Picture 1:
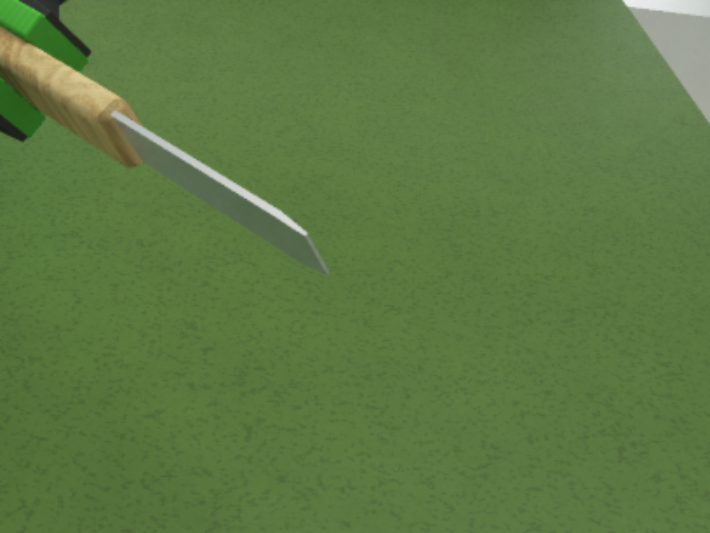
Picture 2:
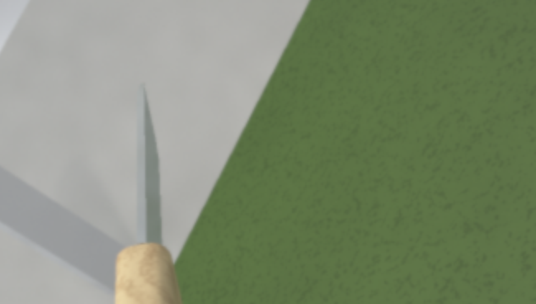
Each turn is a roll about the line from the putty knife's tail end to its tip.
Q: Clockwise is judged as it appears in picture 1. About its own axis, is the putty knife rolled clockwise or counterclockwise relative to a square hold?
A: clockwise
